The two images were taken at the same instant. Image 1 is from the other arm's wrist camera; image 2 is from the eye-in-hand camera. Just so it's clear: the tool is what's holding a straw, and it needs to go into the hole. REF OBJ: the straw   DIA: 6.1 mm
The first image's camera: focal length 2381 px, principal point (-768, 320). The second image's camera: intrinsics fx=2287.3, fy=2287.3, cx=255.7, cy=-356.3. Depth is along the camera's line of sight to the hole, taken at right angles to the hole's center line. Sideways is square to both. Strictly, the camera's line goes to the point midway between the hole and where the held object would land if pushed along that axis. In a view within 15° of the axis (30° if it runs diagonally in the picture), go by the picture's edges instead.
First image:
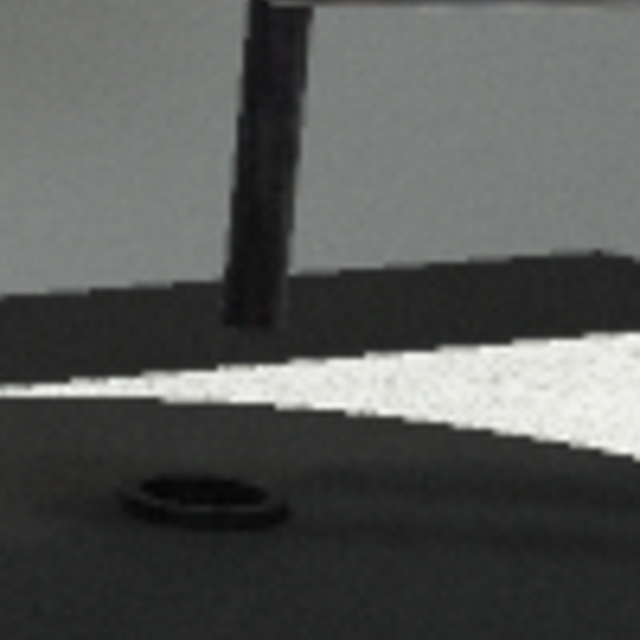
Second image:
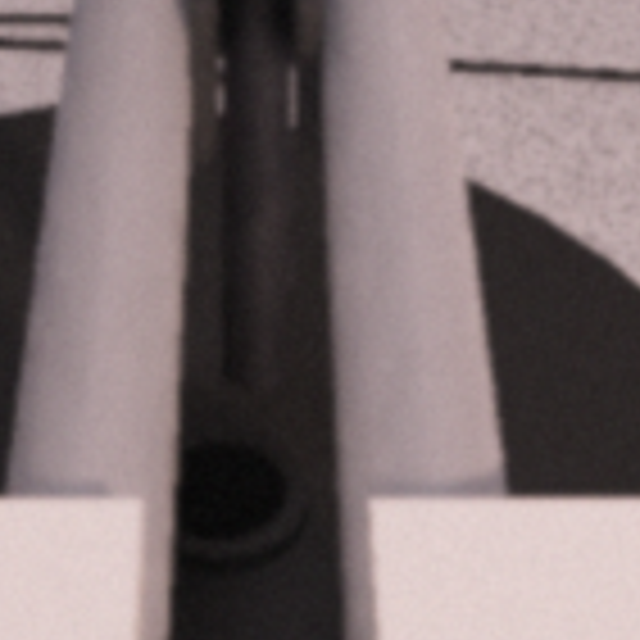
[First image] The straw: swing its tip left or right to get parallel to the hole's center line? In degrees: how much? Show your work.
Tip at (252, 323)
30 mm back along its center line: (277, 34)
If it were straight, that would be at (269, 34)
The difference has a component of 8.1 px right
At about 10.73 px/mm, that's 8.1 / 10.73 = 0.8 mm
Its top leans asin(0.8 / 30) = 2° that way, so its tip points left
Answer: right, 2 degrees
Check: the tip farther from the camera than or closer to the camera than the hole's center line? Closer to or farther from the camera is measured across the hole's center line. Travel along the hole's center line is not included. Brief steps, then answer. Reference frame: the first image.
The first image: tip at (252, 323), hole at (203, 491)
The second image: tip at (256, 367), hole at (219, 489)
Let g be the gap along the axis, d the offset away from the first image's camera, and s the offset to the right in the first image
s ≈ 3.8 mm
In the first image it looks 17.7 mm out along the axis: 0.97 g + 0.25 d = 17.7
In the second image it looks 3.2 mm across the axis (right is positive): 1.0 d - 0.05 s = 3.2
Solving: g = 17.4 mm, d = 3.4 mm
Answer: farther
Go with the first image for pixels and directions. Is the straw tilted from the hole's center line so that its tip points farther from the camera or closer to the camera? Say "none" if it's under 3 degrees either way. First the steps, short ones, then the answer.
If it were straight, the straw would be seen about 79° from end-on
It's seen about 79° from end-on
Its top leans 79 - 79 = 0°
Answer: none
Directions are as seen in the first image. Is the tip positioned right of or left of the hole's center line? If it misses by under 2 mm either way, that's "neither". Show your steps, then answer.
Tip at (252, 323), hole at (203, 491)
Gap along the axis ≈ 17.4 mm
Pushed straight in, it lands at (242, 486)
Its miss has a component of 38.8 px right
Scale that way ≈ 10.32 px/mm
Offset = 38.8 / 10.32 = 3.8 mm
Answer: right
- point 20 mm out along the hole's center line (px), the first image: (214, 303)
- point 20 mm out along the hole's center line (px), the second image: (220, 314)
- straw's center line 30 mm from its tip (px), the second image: (256, 82)
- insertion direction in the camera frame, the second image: [-0.01, 0.92, 0.38]
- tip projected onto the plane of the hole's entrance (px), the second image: (254, 520)
